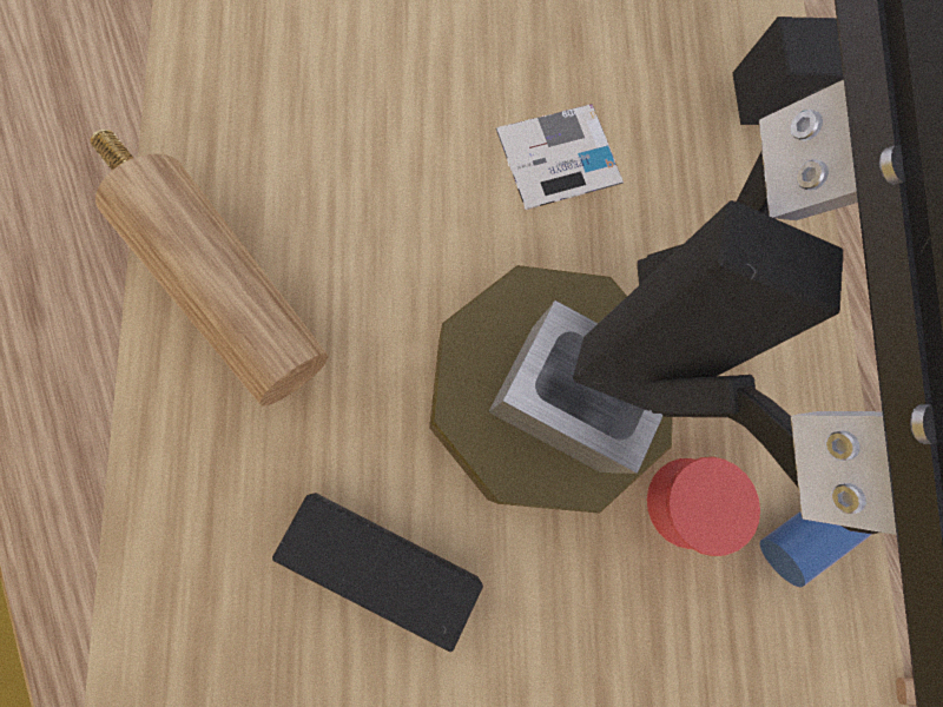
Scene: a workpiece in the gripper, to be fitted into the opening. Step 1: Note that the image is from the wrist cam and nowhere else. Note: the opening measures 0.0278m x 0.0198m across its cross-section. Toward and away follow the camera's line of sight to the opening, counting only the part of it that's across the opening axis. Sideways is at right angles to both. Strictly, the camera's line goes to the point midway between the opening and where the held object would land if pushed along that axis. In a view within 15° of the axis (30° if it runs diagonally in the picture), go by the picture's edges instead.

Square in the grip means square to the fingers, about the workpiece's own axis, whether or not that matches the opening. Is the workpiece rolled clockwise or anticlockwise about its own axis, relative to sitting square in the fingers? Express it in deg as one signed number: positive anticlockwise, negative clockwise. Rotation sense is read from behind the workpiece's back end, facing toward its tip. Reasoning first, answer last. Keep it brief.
Across its tip, its midline runs from (579, 359) to (651, 387)
Square in the fingers, that would run from (579, 376) to (651, 370)
So it's rolled about 27° clockwise
Answer: -27

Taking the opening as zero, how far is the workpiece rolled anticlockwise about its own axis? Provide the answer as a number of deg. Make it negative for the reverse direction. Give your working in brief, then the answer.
Across its tip, its midline runs from (579, 359) to (651, 387)
Matched to the opening, that would run from (581, 354) to (650, 392)
So it's rolled about 8° anticlockwise
Answer: +8

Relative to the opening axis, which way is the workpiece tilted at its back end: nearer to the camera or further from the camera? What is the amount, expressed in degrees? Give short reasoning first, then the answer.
Tip at (616, 373)
50 mm back along its center line: (746, 281)
If it were straight, that would be at (718, 325)
The difference has a component of 49.4 px further from the camera
At about 5.41 px/mm, that's 49.4 / 5.41 = 9.1 mm
Its back end leans asin(9.1 / 50) = 10° that way, so its tip points nearer to the camera
Answer: Further, 10°

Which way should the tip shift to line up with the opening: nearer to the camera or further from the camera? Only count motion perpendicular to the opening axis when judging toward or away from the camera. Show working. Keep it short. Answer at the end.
Tip at (616, 373), opening at (595, 384)
Gap along the axis ≈ 3.0 mm
Pushed straight in, it lands at (612, 375)
Its miss has a component of 19.2 px further from the camera
Scale that way ≈ 3.77 px/mm
Offset = 19.2 / 3.77 = 5.1 mm
Answer: Nearer

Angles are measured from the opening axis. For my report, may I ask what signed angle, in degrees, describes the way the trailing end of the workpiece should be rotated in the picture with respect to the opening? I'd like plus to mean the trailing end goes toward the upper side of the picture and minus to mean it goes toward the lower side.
-5°

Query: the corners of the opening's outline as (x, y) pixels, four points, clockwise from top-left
(563, 325), (659, 377), (627, 446), (529, 393)

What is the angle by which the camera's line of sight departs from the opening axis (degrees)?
19°

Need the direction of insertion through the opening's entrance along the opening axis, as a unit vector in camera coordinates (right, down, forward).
[-0.10, 0.19, 0.98]

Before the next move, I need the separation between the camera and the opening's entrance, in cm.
15.1 cm
